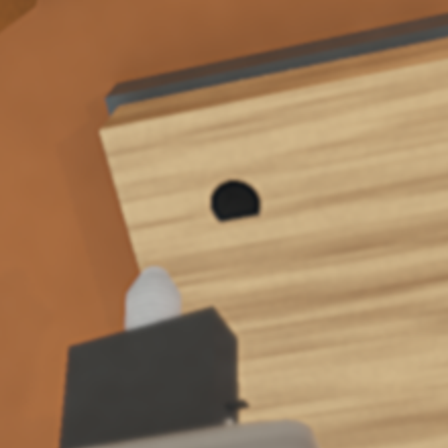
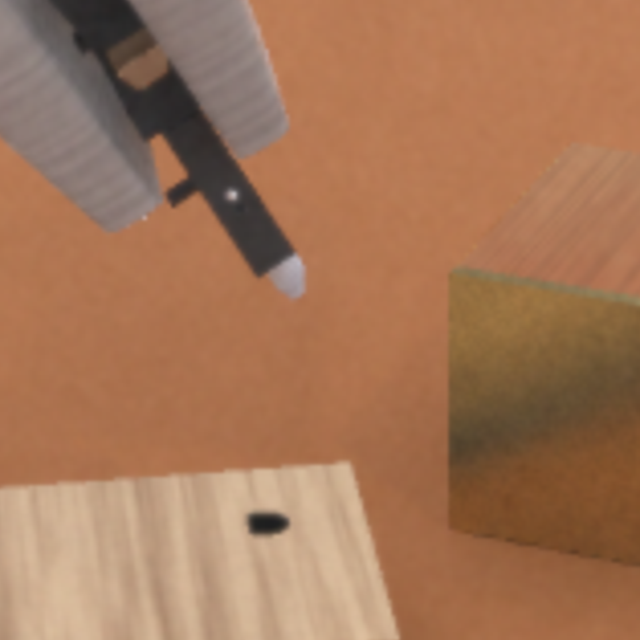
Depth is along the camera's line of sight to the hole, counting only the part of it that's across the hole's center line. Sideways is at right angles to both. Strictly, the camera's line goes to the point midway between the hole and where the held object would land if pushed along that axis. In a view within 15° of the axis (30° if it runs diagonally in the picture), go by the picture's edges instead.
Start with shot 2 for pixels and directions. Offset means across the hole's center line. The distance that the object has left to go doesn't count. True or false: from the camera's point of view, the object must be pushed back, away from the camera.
False
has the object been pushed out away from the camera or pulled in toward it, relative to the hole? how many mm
pushed out away from the camera, 2.3 mm
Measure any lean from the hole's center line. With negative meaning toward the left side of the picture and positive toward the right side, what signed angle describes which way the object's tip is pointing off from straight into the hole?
+28°
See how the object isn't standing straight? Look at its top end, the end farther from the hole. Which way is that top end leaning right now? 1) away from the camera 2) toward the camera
2
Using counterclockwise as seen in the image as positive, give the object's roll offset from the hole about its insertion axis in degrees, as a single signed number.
8
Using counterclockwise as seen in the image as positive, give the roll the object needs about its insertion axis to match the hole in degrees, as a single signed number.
-8
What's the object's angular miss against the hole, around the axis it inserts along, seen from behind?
8 degrees counterclockwise
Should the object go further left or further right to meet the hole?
left
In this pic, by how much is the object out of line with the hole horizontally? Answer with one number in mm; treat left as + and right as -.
-3.5 mm
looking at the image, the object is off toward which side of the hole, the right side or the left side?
the right side
